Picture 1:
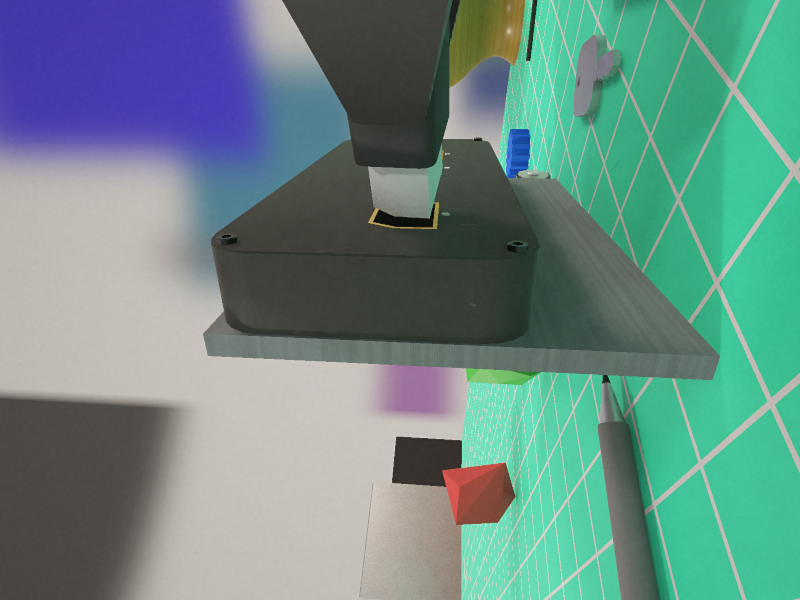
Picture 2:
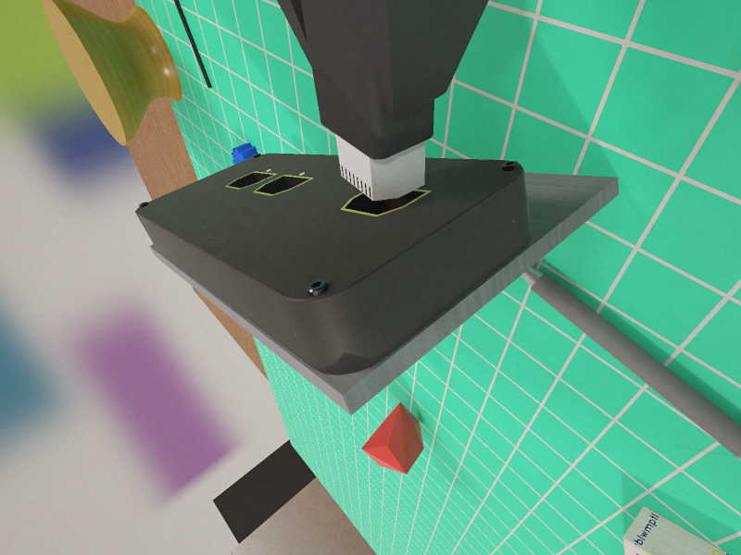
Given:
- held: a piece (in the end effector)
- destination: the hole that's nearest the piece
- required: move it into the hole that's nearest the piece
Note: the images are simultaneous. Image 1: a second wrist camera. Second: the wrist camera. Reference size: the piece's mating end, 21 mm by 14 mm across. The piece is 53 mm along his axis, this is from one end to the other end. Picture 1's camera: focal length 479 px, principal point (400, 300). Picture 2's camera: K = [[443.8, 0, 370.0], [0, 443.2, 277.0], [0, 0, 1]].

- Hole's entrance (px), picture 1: (405, 214)
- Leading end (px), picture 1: (408, 191)
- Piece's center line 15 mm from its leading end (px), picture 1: (404, 134)
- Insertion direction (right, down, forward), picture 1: [0.01, 0.90, 0.44]
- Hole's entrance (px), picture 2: (380, 200)
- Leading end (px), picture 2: (378, 178)
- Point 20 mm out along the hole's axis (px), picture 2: (359, 126)
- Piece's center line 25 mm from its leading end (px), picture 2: (371, 83)
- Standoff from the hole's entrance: 6.0 mm
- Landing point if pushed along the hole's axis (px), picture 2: (384, 199)
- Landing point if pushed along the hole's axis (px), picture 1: (408, 215)
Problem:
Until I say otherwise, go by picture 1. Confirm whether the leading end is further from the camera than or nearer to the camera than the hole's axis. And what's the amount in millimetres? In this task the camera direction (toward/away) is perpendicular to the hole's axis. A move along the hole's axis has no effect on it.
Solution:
Nearer, 0.9 mm
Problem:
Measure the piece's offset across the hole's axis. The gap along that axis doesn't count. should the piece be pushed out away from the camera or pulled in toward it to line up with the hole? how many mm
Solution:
pushed out away from the camera, 0.9 mm
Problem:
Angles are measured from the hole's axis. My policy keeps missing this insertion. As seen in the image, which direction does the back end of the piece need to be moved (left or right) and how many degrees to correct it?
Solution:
Right, 4 degrees
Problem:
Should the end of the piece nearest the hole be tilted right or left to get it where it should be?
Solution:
left
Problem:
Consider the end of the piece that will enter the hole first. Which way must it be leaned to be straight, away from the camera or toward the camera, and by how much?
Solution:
Toward the camera, 20°
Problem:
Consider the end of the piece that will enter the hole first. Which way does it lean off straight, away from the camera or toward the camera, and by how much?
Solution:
Away from the camera, 20°
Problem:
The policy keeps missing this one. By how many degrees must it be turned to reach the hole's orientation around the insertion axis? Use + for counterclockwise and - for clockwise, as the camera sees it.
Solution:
7°
